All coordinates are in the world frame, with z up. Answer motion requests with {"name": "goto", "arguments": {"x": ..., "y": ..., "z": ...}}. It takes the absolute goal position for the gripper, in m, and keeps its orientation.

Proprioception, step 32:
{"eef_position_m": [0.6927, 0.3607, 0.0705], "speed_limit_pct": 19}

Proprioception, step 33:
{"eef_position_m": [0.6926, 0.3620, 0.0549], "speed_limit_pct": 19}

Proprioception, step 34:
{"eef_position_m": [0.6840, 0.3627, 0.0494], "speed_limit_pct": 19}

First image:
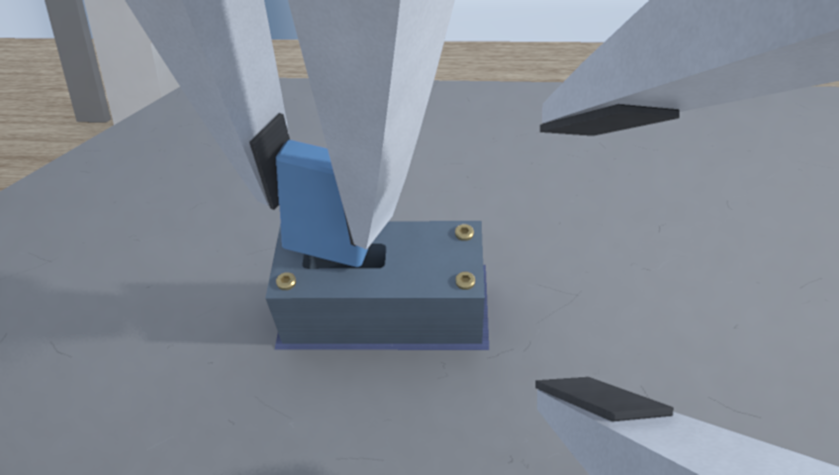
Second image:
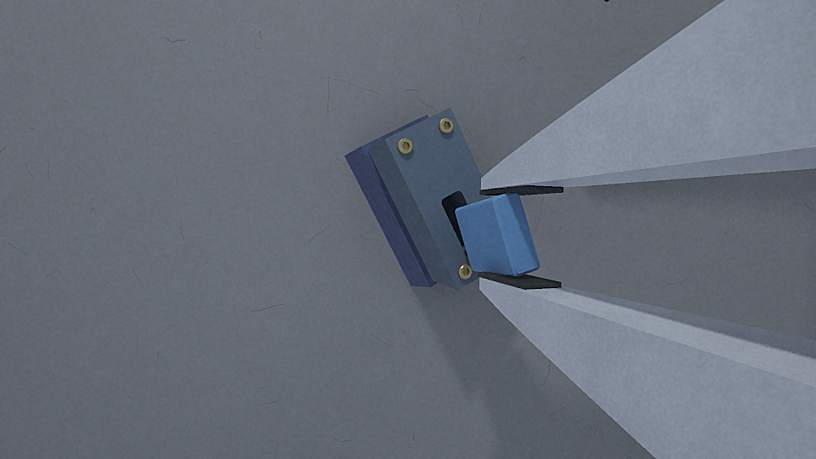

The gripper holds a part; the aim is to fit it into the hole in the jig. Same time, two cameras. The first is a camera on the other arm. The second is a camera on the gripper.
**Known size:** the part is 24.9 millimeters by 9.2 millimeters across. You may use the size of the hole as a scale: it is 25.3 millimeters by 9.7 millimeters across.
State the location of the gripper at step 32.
[0.6927, 0.3607, 0.0705]

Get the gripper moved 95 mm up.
{"name": "goto", "arguments": {"x": 0.6840, "y": 0.3627, "z": 0.1444}}
